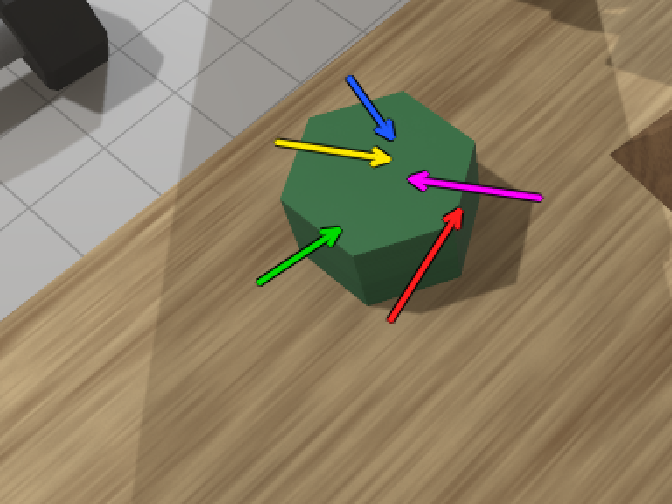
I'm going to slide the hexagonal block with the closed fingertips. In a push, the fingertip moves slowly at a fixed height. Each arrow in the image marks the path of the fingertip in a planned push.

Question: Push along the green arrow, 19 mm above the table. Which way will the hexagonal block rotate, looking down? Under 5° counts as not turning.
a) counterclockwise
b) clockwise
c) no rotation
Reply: c
